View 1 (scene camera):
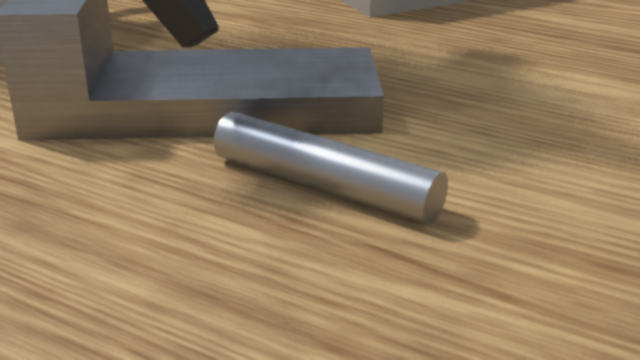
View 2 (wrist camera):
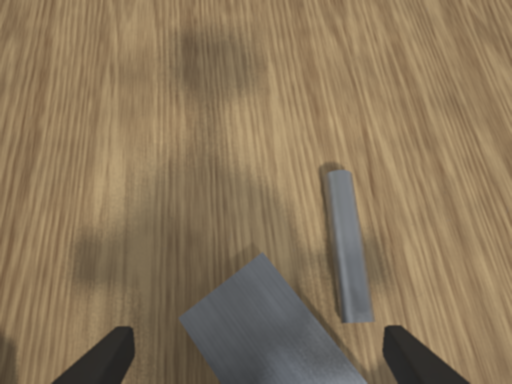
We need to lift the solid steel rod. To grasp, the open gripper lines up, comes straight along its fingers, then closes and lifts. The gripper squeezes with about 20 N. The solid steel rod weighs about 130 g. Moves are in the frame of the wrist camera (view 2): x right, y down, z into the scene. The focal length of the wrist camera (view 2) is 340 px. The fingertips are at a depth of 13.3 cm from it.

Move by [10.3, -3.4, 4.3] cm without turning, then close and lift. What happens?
A finger hits the solid steel rod on the way in.

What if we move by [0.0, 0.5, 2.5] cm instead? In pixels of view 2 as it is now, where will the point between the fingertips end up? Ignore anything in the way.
[258, 328]

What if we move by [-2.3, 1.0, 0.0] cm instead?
[200, 364]

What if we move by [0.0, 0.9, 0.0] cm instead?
[258, 362]

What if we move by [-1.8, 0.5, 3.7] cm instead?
[222, 318]
